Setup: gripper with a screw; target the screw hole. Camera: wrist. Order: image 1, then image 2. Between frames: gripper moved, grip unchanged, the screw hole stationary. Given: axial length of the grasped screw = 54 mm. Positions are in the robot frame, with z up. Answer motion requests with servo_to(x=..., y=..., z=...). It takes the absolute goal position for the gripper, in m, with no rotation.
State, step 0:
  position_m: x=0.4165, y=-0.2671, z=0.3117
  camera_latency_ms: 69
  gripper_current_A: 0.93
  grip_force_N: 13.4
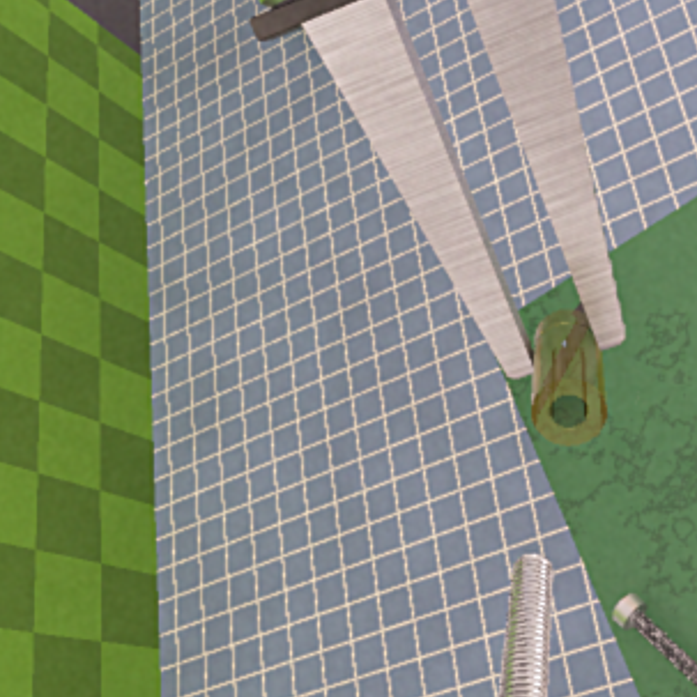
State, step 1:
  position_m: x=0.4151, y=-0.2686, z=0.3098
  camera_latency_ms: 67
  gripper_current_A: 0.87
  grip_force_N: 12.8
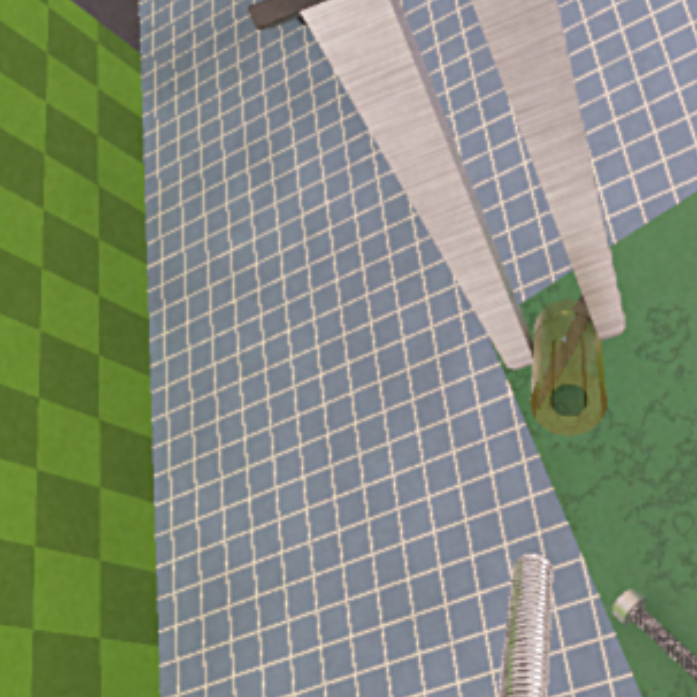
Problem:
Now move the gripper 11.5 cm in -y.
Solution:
servo_to(x=0.4151, y=-0.3836, z=0.3098)
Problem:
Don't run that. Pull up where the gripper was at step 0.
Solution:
x=0.4165, y=-0.2671, z=0.3117
